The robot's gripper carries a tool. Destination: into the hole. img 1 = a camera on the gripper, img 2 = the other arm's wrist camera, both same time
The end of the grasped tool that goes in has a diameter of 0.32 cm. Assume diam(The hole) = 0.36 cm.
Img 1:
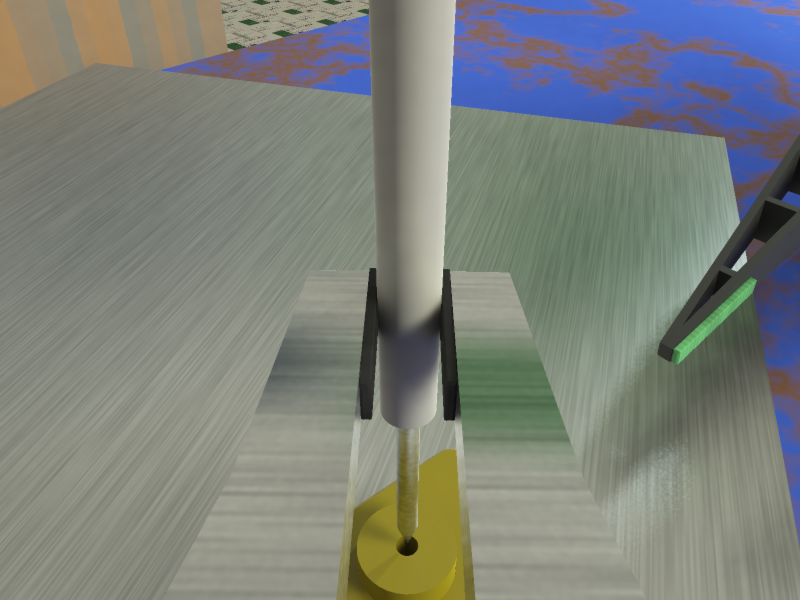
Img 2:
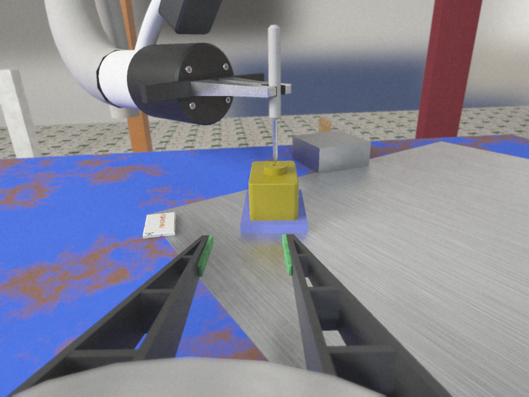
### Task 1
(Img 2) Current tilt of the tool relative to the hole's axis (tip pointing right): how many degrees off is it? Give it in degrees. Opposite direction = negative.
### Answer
0
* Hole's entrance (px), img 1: (407, 545)
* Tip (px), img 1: (407, 541)
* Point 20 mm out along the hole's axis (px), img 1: (407, 465)
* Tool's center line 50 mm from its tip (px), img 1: (409, 286)
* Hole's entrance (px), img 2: (275, 165)
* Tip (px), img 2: (275, 163)
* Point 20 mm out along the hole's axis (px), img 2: (275, 135)
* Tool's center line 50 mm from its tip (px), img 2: (274, 84)
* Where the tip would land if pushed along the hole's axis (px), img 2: (275, 165)
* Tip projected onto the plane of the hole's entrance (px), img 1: (407, 545)
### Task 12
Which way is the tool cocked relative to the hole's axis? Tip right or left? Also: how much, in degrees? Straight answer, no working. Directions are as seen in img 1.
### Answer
0°
